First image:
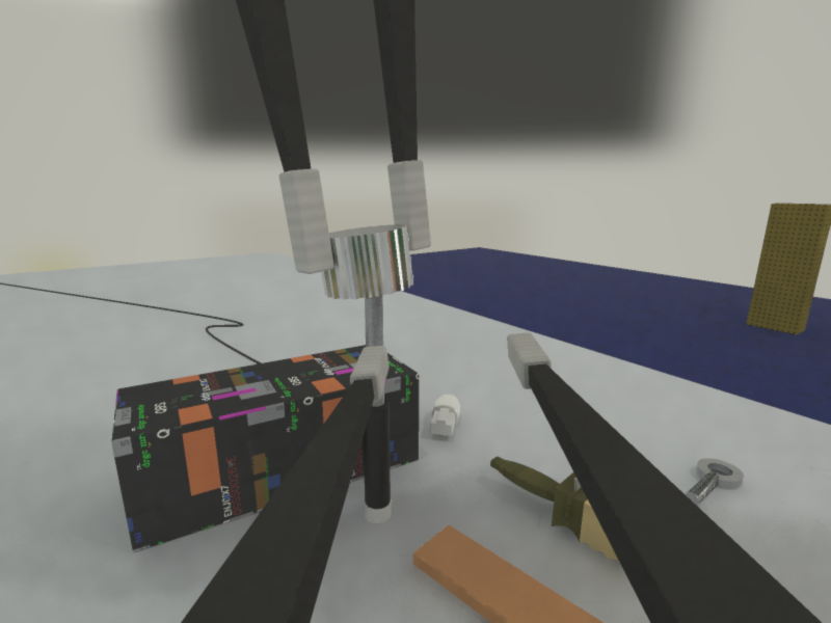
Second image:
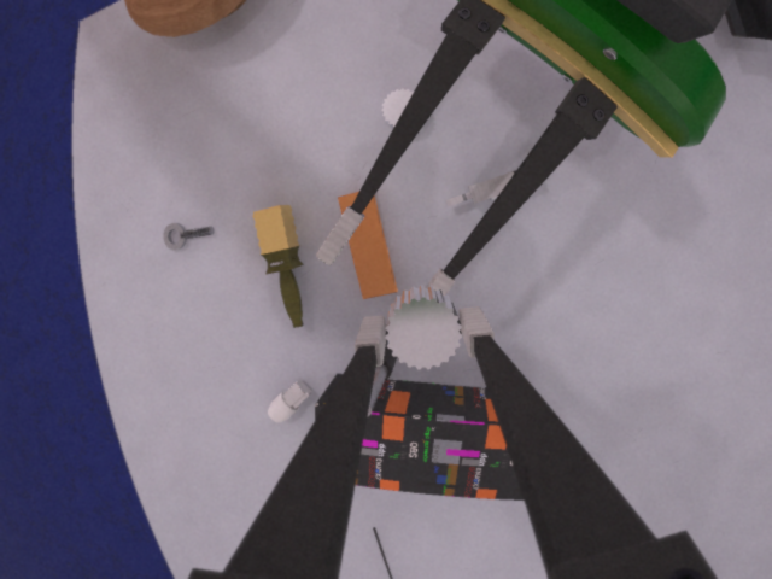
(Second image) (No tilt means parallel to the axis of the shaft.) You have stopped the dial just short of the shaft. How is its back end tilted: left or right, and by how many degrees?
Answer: Right, 6°
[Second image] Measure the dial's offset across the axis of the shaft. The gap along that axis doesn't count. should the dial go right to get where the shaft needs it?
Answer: no
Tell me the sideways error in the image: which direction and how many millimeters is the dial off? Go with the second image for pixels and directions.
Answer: Right, 8 mm
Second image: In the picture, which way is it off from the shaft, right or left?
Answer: right
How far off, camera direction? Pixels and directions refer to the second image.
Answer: 47 mm too close to the camera.
